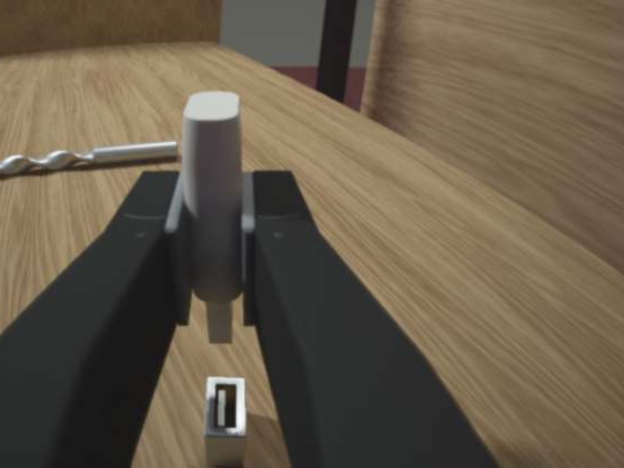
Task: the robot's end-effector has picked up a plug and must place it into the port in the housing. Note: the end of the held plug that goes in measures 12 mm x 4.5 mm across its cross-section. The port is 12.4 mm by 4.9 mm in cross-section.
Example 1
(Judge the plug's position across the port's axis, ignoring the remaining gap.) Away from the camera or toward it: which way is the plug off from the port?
away
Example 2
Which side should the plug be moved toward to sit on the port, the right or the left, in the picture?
right
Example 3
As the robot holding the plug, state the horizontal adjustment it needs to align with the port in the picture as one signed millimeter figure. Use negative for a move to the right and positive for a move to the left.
-1.2 mm
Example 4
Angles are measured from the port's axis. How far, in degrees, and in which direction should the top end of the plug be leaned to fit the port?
3° to the right
